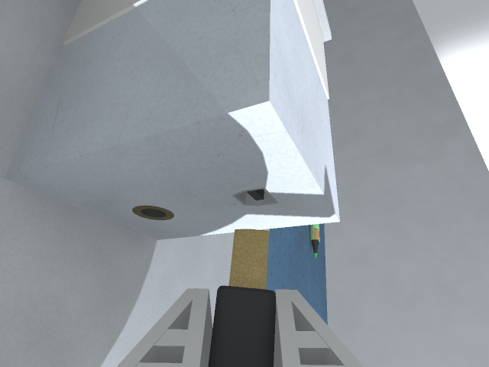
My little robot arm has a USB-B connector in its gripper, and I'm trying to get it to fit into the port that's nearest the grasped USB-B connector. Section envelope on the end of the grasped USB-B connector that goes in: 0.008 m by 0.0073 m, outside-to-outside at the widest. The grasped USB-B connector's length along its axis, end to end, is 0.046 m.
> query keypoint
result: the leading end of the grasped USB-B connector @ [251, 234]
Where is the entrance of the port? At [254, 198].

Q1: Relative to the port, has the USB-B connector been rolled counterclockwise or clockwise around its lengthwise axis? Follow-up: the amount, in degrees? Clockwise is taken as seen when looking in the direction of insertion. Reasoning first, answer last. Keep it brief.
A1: Across its leading end, its midline runs from [234, 232] to [267, 235]
Matched to the port, that would run from [236, 234] to [266, 233]
So it's rolled about 26° clockwise
Final answer: 26° clockwise

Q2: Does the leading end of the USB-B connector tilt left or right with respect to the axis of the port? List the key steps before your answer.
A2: Leading end at [251, 234]
20 mm back along its center line: [243, 334]
If it were straight, that would be at [247, 334]
The difference has a component of 4.4 px left
At about 5.17 px/mm, that's 4.4 / 5.17 = 0.9 mm
Its rear end leans asin(0.9 / 20) = 3° that way, so its leading end points right
Final answer: right

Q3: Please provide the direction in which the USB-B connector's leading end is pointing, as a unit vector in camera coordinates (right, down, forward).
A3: [0.09, -0.90, 0.43]

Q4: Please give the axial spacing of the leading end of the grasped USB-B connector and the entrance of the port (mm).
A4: 9.2

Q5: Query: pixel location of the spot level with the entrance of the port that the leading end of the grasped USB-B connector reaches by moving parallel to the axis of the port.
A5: [252, 196]

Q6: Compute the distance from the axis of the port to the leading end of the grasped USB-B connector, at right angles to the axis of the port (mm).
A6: 1.1
